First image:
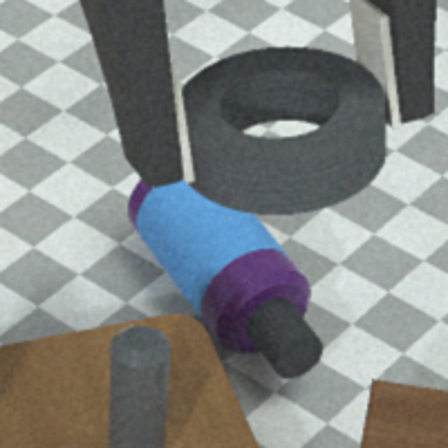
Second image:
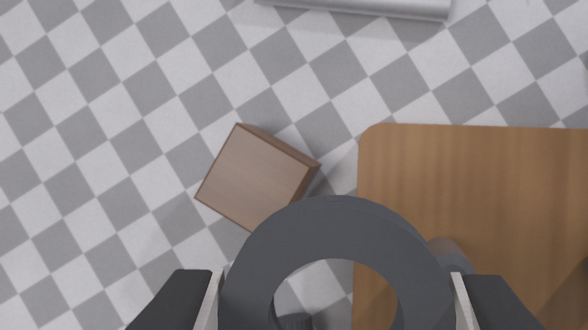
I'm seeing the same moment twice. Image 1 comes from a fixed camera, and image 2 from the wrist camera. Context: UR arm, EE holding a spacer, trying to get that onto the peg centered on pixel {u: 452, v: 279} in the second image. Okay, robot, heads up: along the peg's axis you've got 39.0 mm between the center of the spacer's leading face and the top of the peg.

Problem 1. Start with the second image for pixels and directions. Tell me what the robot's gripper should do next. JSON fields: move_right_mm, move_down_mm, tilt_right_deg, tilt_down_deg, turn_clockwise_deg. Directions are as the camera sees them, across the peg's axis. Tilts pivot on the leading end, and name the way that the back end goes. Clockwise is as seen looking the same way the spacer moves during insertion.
{"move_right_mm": 21.8, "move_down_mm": 4.2, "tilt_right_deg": -5, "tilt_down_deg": -7, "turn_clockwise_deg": 0}
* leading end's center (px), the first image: (282, 154)
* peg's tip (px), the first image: (140, 338)
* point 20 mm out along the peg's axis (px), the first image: (143, 251)
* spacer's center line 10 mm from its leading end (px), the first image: (279, 103)
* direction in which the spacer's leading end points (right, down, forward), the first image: [0.08, 0.82, 0.56]
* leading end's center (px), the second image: (335, 299)
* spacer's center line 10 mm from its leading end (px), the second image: (335, 324)
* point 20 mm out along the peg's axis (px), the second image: (463, 301)
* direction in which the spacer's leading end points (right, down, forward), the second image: [0.06, -0.15, 0.99]
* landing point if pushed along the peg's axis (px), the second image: (349, 257)
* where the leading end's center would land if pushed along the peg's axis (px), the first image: (268, 328)

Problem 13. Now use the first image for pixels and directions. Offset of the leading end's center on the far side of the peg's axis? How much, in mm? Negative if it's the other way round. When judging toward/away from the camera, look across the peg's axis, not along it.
4.3

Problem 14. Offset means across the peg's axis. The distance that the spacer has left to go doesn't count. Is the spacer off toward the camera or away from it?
away
